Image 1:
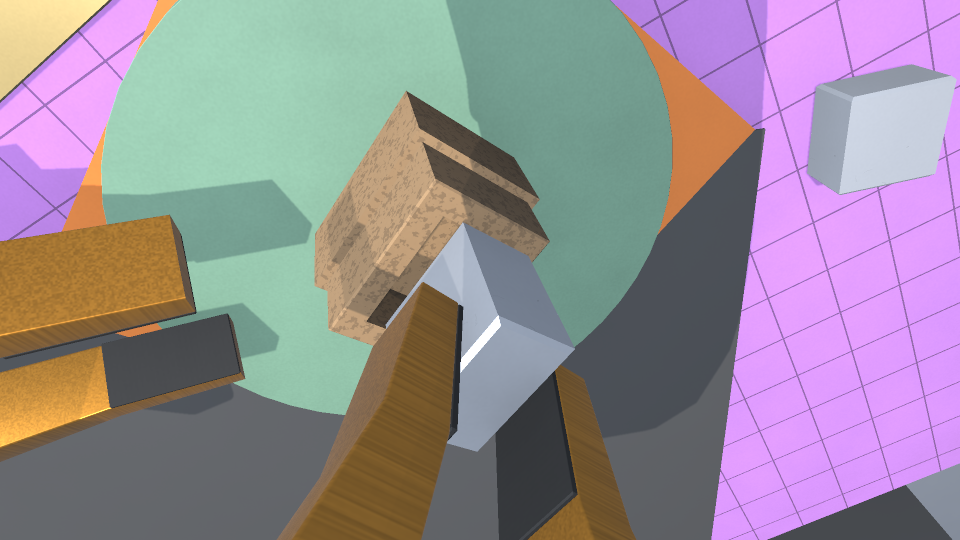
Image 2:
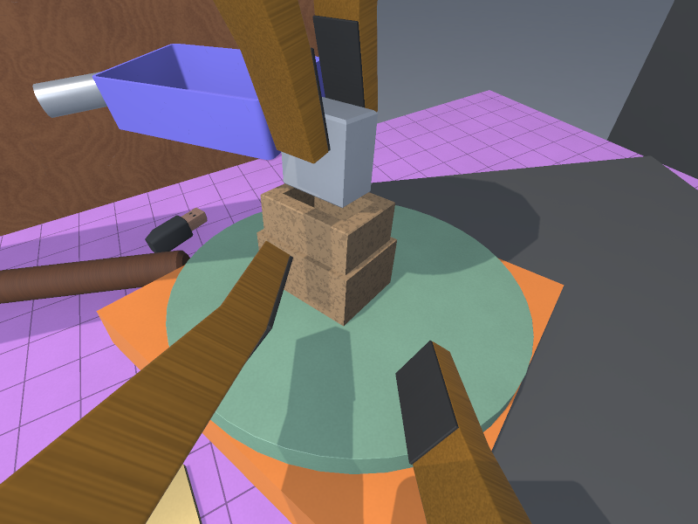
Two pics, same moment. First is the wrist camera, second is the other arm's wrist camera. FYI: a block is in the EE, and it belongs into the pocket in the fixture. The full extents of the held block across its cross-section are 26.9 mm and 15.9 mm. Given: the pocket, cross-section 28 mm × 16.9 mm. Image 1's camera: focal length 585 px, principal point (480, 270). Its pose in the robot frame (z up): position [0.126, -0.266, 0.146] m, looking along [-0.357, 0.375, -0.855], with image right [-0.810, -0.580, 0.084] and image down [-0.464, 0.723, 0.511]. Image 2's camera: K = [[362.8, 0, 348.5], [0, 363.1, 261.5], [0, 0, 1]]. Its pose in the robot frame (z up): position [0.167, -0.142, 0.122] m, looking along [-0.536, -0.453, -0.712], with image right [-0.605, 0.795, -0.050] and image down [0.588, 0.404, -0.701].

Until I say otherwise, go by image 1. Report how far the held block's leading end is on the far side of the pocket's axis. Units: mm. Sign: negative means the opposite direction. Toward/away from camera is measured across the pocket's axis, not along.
0
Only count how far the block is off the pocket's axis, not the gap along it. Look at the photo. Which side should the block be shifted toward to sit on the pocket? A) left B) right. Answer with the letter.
A
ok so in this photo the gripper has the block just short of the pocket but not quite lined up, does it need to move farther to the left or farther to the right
farther to the left
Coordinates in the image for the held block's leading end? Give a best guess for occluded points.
(455, 287)
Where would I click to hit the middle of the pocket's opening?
(439, 287)
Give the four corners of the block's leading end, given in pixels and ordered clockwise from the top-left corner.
(463, 225), (520, 255), (448, 342), (391, 320)
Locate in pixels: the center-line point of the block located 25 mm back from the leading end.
(483, 380)
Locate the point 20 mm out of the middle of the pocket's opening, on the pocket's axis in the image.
(458, 357)
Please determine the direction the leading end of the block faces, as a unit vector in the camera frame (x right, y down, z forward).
[-0.22, -0.58, 0.78]
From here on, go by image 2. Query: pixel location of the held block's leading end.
(326, 189)
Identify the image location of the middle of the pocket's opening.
(328, 197)
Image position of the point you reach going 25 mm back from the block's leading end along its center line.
(327, 116)
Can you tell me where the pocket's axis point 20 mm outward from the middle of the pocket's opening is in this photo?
(329, 141)
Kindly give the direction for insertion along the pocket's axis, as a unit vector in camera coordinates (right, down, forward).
[-0.05, 0.79, 0.61]
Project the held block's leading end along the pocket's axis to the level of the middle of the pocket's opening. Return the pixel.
(326, 193)
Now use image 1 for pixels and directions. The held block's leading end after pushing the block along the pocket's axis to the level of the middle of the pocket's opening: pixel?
(453, 282)
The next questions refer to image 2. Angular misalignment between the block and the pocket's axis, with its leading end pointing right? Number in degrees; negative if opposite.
0
